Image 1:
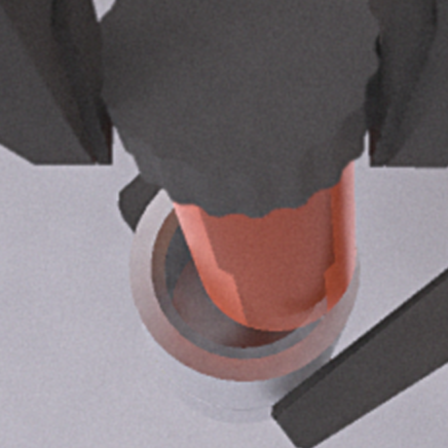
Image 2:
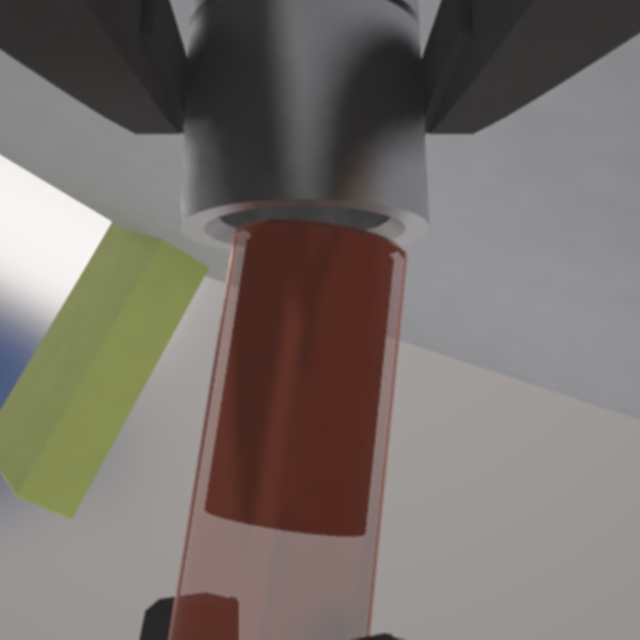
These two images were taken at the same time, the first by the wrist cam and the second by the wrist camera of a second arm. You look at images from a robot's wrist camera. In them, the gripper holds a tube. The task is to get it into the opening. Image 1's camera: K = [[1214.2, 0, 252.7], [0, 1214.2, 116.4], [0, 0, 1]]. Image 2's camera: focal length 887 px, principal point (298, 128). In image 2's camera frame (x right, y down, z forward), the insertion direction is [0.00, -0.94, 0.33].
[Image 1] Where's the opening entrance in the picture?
(244, 264)
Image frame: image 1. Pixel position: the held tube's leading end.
(276, 256)
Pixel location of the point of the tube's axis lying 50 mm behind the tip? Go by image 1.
(248, 108)
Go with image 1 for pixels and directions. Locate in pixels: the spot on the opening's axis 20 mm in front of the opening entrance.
(246, 229)
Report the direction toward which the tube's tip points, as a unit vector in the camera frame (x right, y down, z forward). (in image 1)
[0.08, 0.44, 0.89]
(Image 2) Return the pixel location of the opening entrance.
(304, 231)
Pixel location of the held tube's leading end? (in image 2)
(321, 238)
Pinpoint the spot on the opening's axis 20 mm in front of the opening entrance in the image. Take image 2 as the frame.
(304, 375)
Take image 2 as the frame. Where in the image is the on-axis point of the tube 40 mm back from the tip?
(280, 555)
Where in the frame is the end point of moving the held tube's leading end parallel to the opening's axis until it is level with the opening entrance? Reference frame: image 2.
(321, 223)
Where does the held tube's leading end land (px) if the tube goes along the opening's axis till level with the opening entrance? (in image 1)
(276, 259)
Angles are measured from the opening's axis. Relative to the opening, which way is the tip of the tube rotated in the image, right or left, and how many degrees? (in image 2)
Right, 7.8 degrees
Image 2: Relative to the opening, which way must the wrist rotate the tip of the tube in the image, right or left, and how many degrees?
Left, 7.8 degrees
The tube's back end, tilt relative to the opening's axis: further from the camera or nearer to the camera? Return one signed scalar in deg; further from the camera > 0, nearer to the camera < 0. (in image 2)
+1.2
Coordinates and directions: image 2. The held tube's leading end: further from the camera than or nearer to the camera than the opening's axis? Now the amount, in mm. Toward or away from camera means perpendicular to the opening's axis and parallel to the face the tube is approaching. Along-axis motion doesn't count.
nearer, 4 mm
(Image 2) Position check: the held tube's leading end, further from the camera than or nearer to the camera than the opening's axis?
nearer
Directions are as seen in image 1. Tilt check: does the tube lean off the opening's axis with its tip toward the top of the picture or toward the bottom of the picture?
down
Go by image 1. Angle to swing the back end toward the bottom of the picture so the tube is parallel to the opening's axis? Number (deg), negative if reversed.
+5.4
